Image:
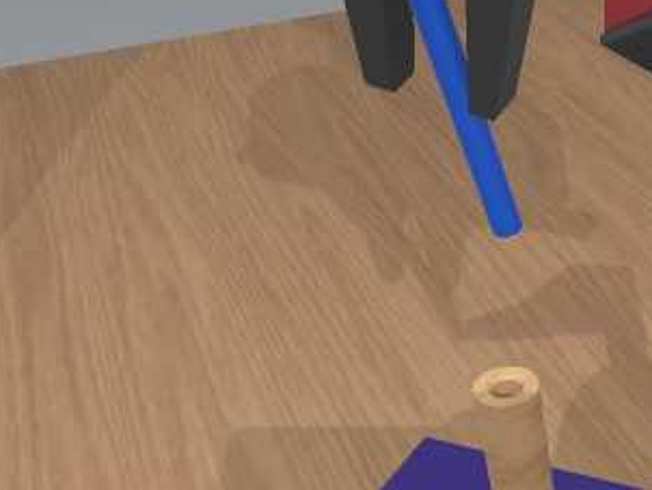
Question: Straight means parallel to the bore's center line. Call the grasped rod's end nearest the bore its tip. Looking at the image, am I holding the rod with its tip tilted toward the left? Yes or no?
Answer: No
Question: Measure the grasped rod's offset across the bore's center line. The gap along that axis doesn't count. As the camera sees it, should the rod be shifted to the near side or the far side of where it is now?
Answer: the near side
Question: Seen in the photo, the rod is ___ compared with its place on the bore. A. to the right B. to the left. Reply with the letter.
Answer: A
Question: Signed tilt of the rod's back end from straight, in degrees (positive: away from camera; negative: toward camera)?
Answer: +10°
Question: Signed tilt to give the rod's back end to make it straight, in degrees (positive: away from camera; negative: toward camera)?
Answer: -10°
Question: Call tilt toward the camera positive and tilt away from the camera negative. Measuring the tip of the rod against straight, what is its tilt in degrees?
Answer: +10°
